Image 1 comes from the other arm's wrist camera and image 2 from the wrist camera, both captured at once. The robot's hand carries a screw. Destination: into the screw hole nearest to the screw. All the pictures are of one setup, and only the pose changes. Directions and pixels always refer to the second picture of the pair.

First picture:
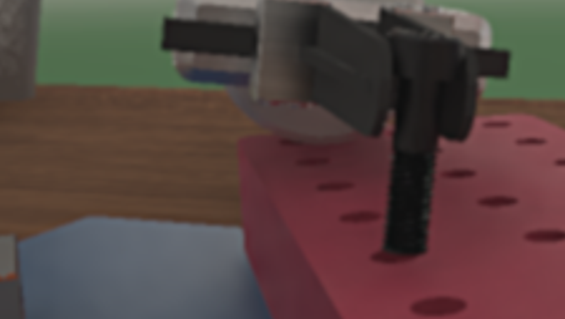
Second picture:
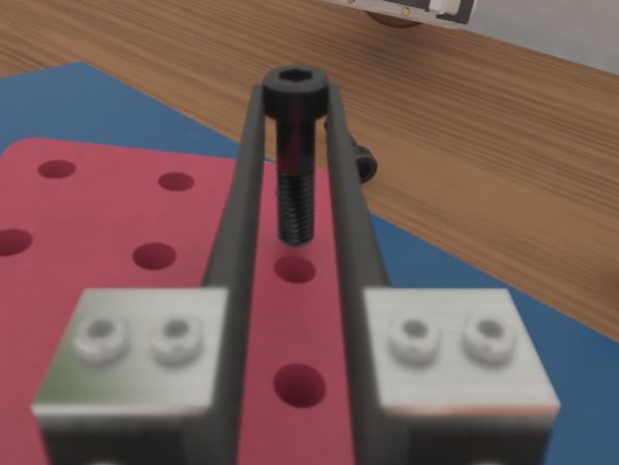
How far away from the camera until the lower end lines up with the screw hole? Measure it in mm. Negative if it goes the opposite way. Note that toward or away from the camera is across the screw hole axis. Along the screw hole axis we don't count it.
-8.8
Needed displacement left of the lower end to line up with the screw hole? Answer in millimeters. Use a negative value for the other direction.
-1.3
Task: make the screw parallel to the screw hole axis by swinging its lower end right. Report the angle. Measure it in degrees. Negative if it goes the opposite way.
-8.0
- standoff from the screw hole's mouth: 3.6 mm

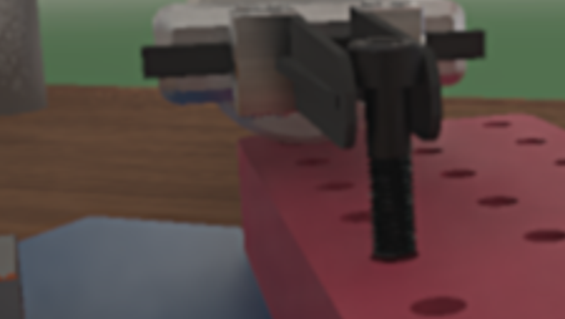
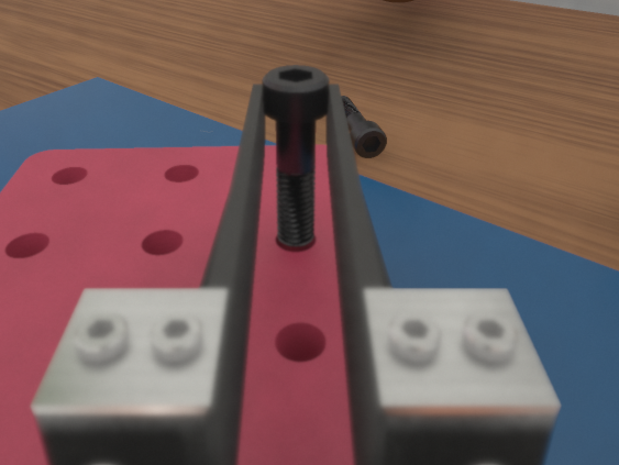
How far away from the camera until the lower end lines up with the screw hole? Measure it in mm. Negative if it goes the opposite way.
0.0
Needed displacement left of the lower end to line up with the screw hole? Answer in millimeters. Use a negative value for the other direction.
0.0
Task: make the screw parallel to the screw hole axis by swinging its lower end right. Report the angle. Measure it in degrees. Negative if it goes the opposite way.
0.4
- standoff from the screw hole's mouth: 1.0 mm
